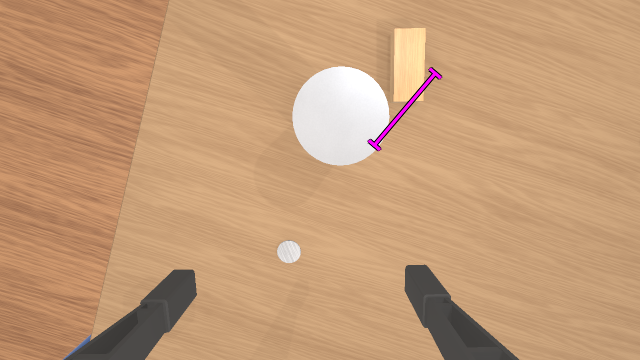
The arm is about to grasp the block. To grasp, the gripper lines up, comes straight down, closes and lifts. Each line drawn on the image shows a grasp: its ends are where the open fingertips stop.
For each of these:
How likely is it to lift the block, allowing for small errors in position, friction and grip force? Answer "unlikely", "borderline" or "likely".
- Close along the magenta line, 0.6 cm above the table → unlikely
